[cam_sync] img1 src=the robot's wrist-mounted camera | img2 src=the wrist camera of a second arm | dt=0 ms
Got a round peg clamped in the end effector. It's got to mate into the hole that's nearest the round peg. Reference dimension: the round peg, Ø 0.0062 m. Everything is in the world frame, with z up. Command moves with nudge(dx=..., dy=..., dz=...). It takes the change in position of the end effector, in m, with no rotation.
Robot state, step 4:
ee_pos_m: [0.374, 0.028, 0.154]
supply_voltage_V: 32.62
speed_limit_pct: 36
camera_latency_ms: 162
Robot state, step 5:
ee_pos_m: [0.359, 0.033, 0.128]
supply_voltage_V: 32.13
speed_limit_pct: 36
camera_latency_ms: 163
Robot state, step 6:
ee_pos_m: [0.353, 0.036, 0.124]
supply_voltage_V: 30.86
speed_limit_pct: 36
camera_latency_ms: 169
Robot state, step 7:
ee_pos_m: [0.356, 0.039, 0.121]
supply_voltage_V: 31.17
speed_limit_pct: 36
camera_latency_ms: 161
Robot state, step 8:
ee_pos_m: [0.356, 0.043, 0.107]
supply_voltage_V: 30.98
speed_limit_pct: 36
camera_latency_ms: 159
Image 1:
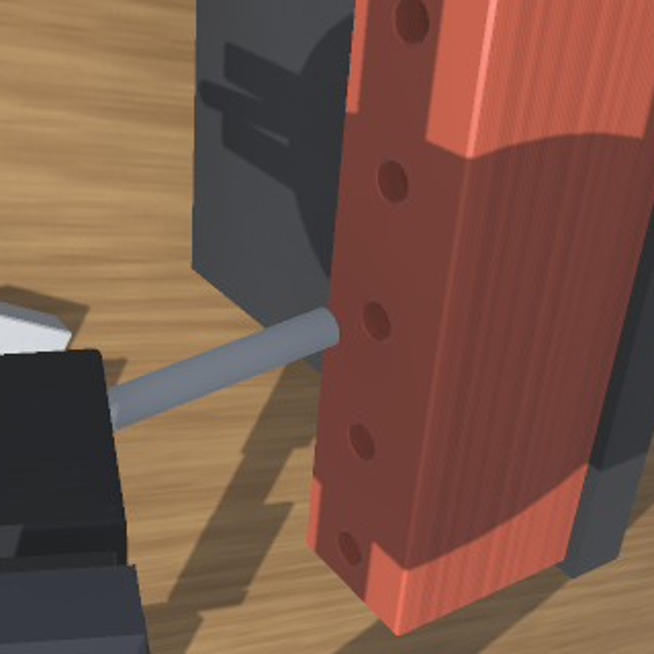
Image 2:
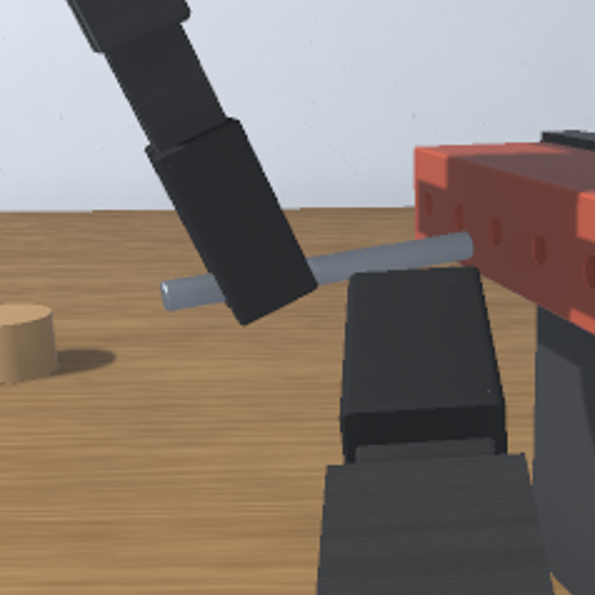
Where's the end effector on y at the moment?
0.043
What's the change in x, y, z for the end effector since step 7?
[0.000, 0.004, -0.014]
